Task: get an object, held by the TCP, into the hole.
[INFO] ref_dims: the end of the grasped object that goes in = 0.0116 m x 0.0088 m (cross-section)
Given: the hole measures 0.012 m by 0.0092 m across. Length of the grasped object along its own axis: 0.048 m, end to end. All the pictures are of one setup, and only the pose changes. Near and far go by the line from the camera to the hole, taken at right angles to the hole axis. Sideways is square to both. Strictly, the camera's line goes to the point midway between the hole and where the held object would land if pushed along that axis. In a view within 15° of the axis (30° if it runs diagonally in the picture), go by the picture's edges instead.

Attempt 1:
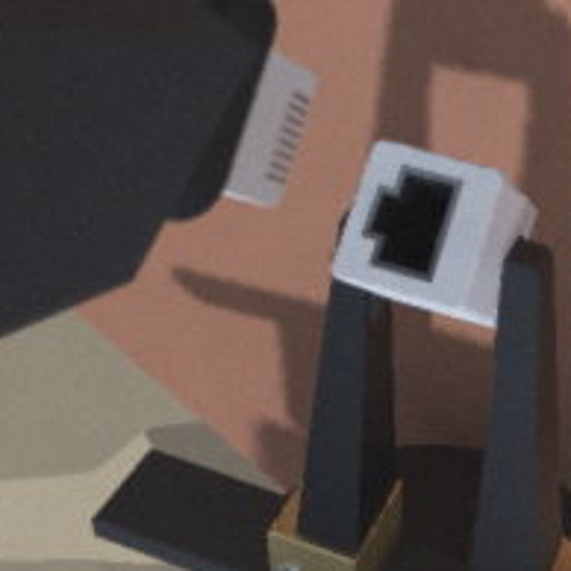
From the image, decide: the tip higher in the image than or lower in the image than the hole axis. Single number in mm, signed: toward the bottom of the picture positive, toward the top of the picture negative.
1.6

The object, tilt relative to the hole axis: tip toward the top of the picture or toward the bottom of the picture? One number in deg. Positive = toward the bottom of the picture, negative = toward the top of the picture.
-3

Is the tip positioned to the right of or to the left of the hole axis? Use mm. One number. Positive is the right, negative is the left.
1.5

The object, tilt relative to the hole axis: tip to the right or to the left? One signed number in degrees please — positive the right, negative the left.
1
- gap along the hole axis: 48.5 mm

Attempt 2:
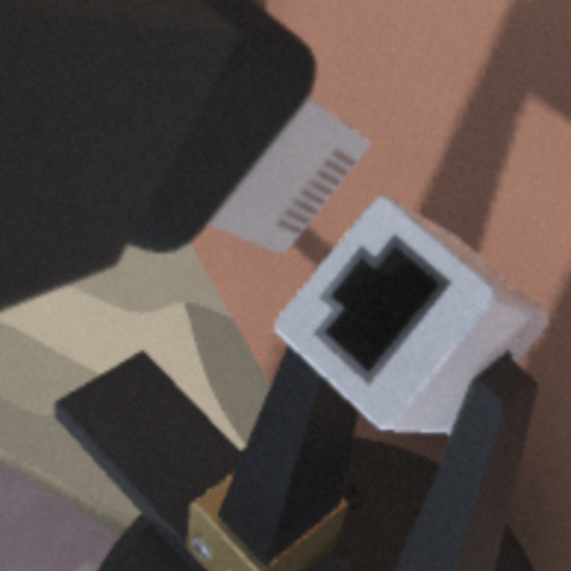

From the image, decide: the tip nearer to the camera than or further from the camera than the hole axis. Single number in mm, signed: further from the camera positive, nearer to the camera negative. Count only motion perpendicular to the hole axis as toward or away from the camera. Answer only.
-1.4

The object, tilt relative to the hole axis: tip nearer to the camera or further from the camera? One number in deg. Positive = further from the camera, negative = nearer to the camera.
-3

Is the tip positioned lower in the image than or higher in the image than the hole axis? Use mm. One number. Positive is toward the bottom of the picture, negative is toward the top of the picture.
-8.4

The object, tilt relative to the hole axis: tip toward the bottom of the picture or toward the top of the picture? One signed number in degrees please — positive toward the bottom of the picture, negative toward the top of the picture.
1
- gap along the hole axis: 28.7 mm

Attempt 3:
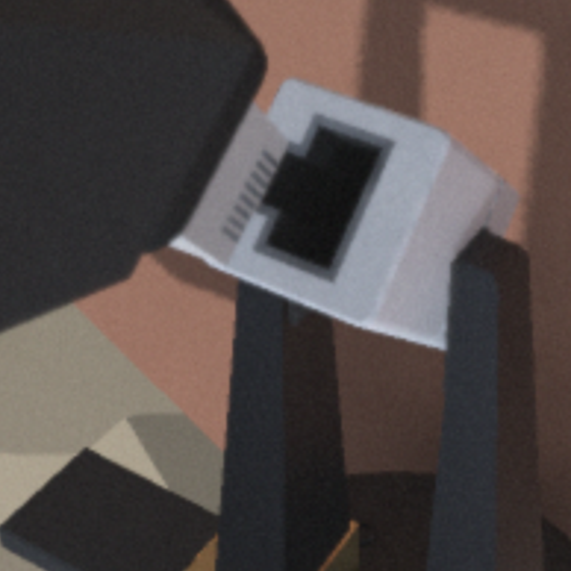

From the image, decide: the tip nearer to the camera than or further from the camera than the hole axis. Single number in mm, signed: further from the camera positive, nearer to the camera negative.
3.8

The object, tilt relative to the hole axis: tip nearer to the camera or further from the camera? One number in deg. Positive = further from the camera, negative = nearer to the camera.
6

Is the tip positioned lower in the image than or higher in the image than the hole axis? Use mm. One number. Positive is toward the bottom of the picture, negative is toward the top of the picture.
3.3

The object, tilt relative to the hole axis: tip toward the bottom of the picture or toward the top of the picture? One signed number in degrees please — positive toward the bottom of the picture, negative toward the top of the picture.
8
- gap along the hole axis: 8.4 mm

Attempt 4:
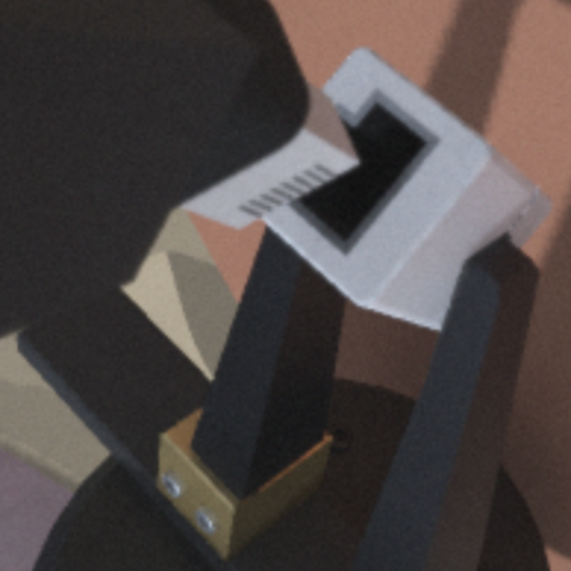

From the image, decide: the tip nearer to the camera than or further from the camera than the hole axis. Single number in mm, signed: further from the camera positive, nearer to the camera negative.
0.5

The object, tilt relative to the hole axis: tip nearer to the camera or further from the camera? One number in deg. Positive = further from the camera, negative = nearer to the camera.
0

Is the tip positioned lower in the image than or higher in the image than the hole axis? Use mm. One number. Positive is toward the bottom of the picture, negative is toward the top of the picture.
2.7

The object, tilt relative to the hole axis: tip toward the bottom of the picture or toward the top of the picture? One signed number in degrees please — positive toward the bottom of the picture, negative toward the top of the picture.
0
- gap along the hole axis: 10.9 mm

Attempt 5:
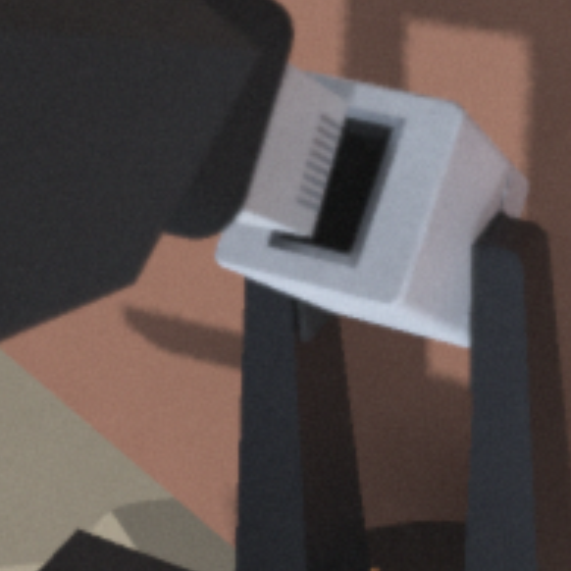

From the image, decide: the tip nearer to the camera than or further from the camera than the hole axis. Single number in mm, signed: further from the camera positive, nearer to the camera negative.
1.5

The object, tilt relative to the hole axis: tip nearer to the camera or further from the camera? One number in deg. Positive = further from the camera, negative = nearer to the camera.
0

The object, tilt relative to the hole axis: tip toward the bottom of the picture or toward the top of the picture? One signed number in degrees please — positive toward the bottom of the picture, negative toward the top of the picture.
-4
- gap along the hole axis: 4.6 mm

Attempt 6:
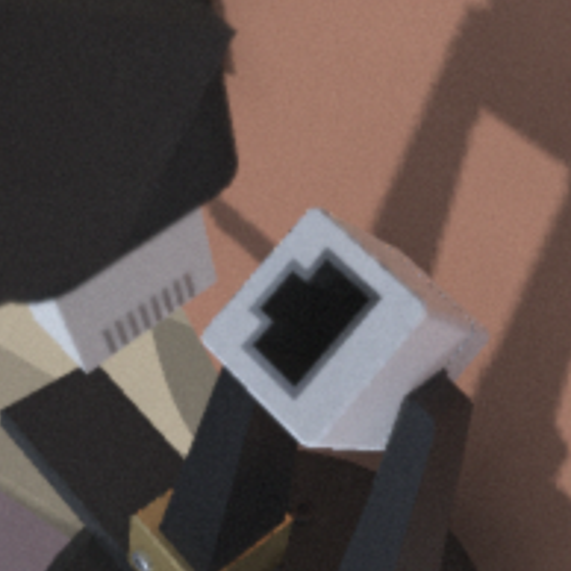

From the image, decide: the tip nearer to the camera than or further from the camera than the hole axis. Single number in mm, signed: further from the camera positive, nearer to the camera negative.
0.3

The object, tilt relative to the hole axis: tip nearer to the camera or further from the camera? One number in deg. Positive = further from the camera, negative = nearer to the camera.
13

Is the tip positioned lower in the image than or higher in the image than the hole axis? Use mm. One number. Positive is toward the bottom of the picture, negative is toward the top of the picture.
2.5

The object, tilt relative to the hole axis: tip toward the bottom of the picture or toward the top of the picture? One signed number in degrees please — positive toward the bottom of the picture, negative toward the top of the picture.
27
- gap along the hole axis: 30.2 mm

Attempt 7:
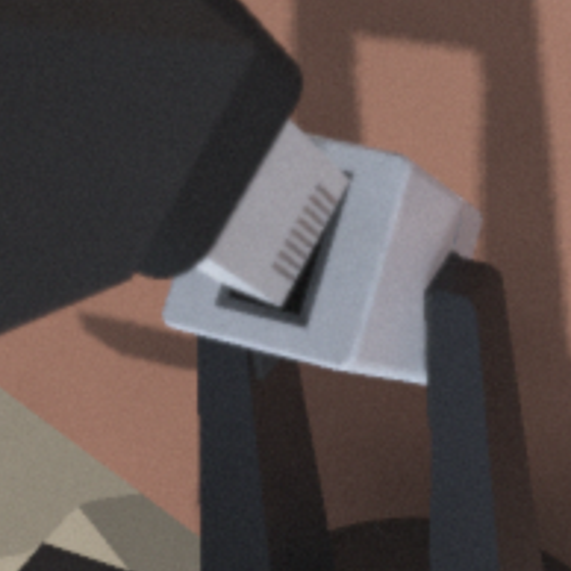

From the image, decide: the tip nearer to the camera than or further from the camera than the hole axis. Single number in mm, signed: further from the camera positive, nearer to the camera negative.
-2.1

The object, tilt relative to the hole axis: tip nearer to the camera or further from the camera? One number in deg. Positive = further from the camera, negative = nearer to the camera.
-7

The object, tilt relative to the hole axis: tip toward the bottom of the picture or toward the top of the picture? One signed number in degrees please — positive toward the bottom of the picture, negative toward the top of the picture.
9
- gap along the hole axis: 4.6 mm

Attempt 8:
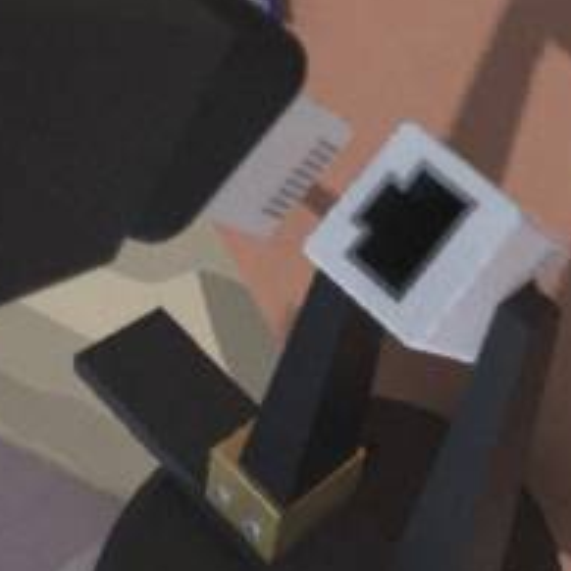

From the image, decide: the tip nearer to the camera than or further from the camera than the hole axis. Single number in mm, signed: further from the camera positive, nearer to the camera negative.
0.0

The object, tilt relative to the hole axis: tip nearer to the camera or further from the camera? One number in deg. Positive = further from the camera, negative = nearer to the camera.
0

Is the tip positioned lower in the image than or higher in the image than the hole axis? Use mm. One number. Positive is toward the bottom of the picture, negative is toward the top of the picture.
0.0

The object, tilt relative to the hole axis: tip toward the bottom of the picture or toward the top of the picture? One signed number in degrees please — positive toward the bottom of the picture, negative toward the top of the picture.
0
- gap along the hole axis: 28.4 mm
